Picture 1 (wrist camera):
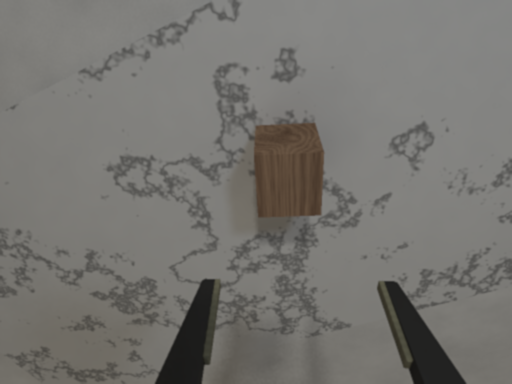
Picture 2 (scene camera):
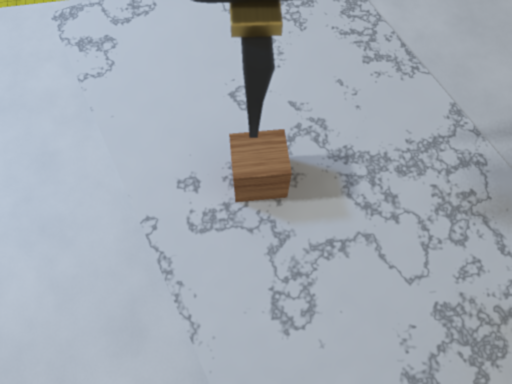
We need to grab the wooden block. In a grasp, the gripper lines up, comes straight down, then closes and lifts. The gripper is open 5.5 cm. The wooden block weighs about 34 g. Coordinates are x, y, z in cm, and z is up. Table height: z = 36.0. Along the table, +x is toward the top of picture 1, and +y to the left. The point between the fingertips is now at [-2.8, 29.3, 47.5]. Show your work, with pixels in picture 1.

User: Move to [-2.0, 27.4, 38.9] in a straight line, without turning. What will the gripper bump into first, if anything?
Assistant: Path of the gripper's tip: [298, 283] to [323, 152]
Height above the table: 11.5 cm to 2.9 cm
After 7.8 cm, a finger hits the wooden block at [264, 160].
Answer: The wooden block
